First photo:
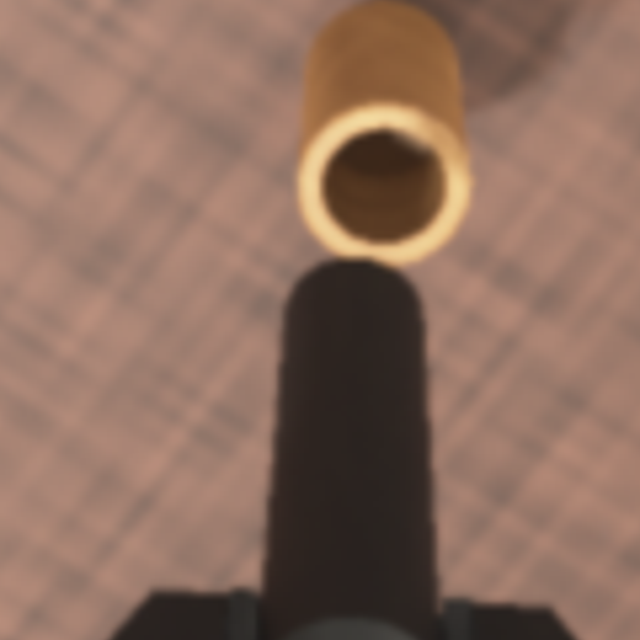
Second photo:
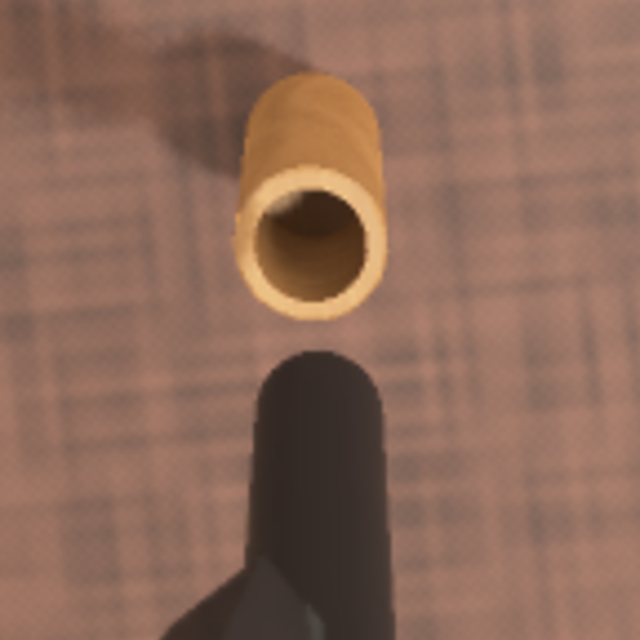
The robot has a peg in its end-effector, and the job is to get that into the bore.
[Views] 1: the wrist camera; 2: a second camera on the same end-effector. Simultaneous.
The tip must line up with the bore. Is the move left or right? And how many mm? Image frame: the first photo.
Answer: 2.7 mm right
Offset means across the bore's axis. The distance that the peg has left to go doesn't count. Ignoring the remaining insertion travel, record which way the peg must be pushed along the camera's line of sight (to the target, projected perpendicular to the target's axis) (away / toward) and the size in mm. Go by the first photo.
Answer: Away, 1.0 mm
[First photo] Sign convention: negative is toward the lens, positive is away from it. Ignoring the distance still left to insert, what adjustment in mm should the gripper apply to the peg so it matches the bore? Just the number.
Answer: 1.0
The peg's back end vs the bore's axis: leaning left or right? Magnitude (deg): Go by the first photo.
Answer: 0°
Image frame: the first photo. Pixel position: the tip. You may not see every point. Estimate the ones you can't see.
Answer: x=353, y=312
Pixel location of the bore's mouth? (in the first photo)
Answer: x=384, y=186
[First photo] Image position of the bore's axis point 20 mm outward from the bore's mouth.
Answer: x=385, y=260
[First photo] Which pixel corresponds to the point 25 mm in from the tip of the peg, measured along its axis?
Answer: x=352, y=435
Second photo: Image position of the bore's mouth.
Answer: x=310, y=245
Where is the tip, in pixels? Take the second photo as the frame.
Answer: x=319, y=406
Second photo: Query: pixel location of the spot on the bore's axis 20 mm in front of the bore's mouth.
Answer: x=309, y=315
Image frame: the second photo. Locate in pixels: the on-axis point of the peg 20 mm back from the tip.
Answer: x=318, y=506
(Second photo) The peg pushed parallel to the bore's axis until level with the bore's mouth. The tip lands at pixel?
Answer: x=320, y=271
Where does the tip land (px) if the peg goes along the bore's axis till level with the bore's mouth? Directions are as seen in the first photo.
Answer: x=355, y=176
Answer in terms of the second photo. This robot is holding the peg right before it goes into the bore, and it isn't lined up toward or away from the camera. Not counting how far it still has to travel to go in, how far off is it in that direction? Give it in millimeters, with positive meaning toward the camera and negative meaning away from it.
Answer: -2.7 mm
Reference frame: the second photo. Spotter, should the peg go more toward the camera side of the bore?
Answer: Yes
